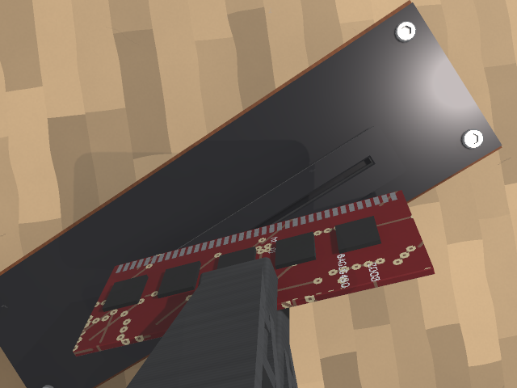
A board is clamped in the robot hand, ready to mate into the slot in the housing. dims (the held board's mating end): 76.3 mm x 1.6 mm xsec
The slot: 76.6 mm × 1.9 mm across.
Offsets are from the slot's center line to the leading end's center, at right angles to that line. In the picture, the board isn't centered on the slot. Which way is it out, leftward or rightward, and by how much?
Rightward, 2.1 mm

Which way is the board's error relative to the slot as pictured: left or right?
Right

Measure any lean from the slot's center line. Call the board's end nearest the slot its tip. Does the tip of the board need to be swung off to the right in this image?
Yes.

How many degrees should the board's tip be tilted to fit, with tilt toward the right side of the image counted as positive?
3.9°

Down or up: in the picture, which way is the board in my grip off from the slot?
up

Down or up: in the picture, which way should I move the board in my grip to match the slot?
down

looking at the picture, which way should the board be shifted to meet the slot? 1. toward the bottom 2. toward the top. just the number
1

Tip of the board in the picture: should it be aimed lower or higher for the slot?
lower

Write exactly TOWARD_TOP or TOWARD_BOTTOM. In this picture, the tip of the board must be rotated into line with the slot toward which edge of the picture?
TOWARD_BOTTOM

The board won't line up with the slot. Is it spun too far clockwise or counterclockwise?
It's spun 15.7° too far clockwise.
